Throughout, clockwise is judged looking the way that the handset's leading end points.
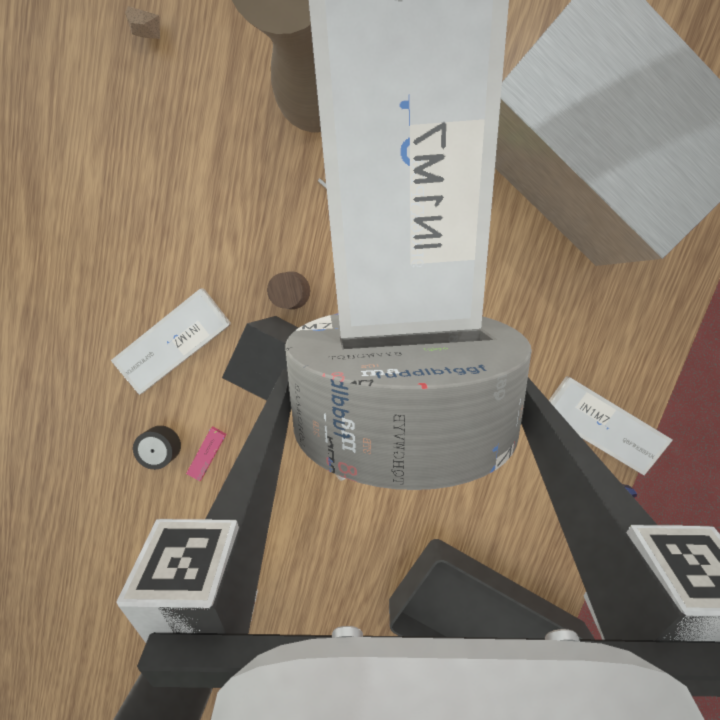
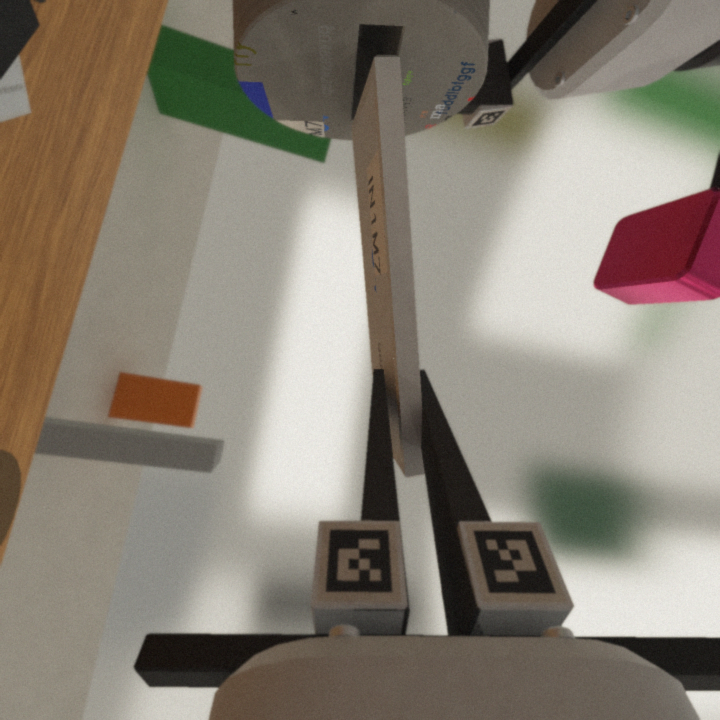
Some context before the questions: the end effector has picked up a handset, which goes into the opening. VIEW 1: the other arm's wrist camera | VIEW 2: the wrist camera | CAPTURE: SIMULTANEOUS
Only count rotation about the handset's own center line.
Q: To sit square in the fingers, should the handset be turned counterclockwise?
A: Yes
